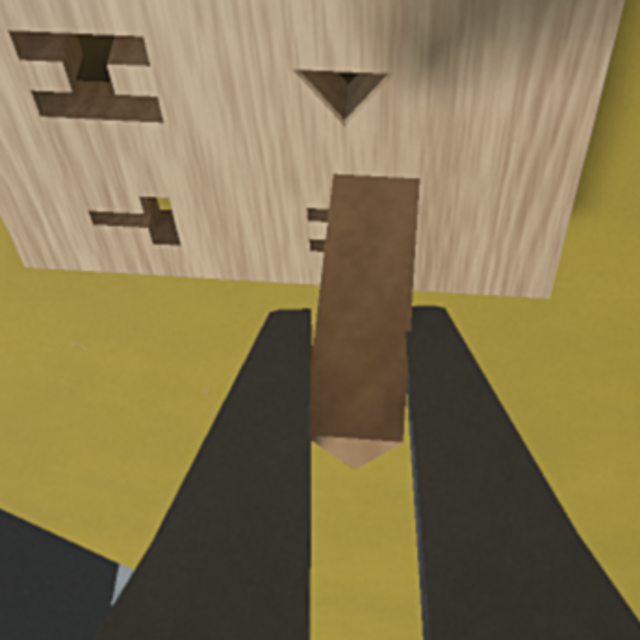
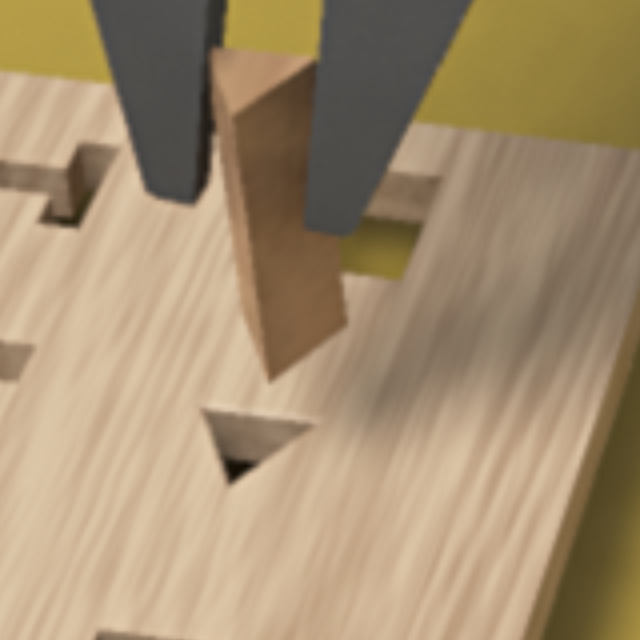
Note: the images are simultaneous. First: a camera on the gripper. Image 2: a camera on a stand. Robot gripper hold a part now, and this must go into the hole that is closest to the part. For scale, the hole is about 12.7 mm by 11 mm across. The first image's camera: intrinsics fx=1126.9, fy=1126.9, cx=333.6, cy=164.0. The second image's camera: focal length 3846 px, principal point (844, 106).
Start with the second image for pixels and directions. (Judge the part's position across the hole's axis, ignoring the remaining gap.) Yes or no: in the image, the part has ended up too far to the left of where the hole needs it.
No

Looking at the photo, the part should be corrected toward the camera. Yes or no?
No

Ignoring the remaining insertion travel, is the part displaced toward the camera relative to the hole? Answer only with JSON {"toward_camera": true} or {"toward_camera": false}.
{"toward_camera": true}

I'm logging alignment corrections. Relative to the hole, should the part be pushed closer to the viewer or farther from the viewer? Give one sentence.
It should be pushed farther from the viewer.
